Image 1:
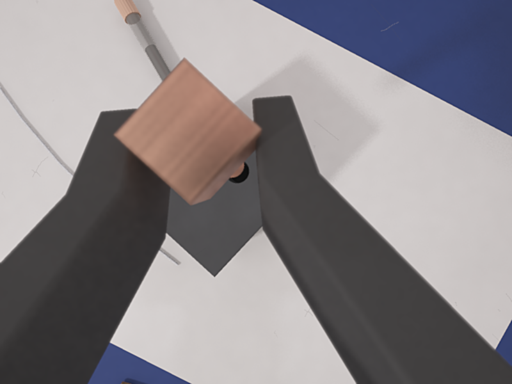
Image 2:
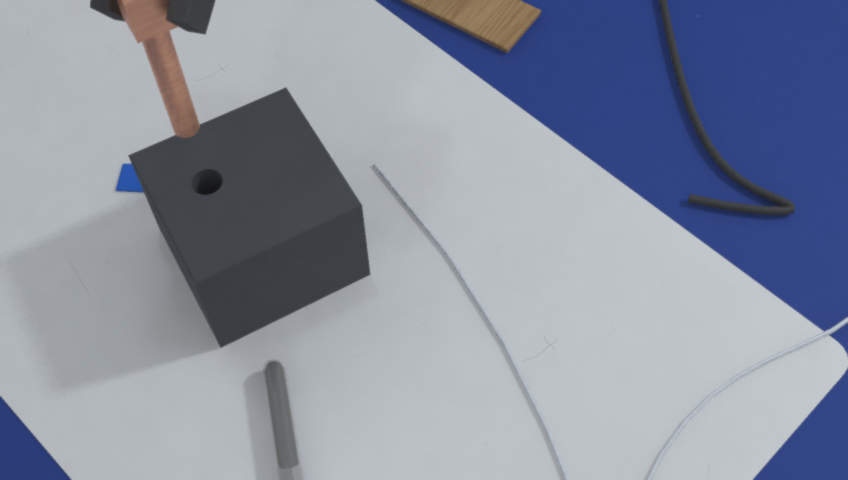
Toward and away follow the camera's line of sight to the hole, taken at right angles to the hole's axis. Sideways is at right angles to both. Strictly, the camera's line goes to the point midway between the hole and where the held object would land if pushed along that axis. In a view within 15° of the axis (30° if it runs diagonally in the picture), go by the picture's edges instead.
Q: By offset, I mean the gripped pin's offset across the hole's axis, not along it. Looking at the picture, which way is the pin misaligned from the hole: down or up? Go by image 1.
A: Up

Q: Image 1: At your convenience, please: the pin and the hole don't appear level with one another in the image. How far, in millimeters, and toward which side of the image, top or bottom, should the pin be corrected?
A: Toward the bottom, 1.0 mm

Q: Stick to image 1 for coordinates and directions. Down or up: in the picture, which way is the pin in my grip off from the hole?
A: up
